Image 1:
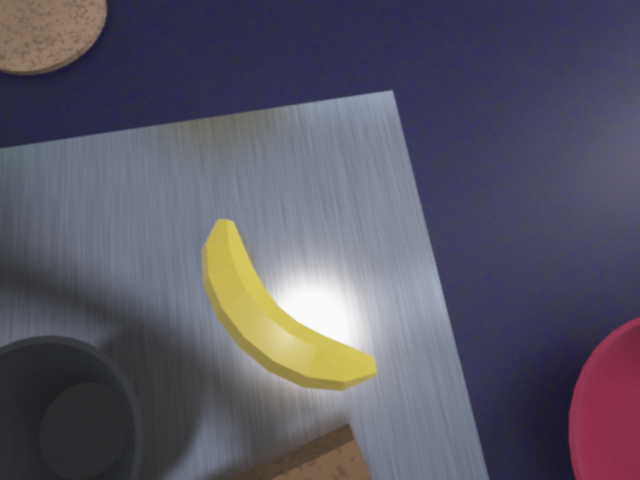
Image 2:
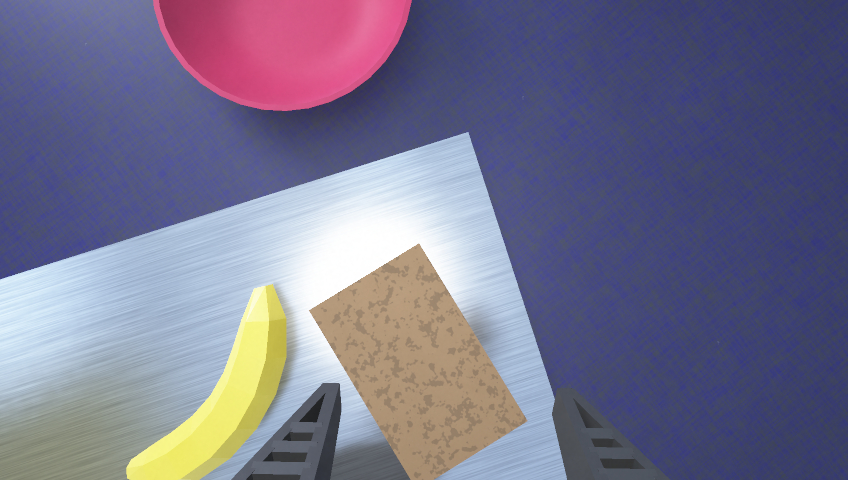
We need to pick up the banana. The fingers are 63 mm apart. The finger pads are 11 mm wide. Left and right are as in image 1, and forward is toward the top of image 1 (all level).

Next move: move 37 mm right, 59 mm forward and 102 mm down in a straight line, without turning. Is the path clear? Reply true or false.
false
